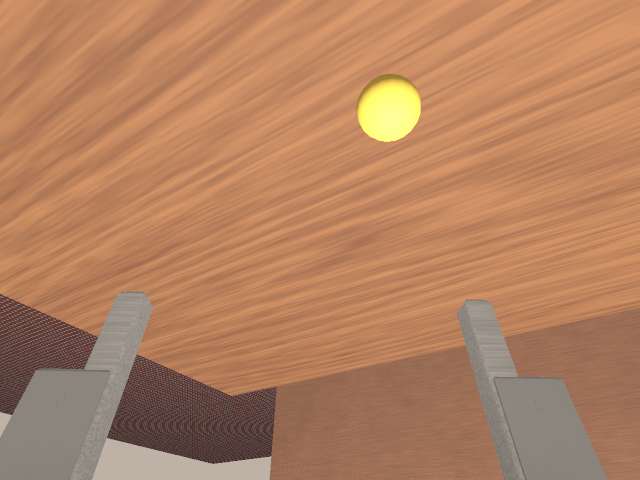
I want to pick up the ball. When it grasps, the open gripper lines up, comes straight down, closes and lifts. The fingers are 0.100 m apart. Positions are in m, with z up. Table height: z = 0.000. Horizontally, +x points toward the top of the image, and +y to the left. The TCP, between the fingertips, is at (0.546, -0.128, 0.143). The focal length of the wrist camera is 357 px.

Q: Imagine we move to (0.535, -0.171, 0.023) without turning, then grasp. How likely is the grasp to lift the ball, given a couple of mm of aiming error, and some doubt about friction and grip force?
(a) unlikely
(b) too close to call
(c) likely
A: b

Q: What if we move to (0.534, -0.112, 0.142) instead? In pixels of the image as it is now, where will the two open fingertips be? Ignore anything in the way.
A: (118, 310) and (402, 317)

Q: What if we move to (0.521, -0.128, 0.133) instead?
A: (182, 307) and (434, 313)

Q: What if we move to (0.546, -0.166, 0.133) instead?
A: (271, 270) and (558, 277)

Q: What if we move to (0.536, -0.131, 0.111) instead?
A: (192, 241) and (439, 248)

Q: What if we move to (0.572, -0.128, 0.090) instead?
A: (172, 132) and (442, 142)

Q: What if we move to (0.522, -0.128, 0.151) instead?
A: (168, 350) and (444, 355)

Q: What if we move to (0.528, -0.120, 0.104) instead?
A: (177, 242) and (405, 248)

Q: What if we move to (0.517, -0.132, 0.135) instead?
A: (193, 319) and (442, 324)
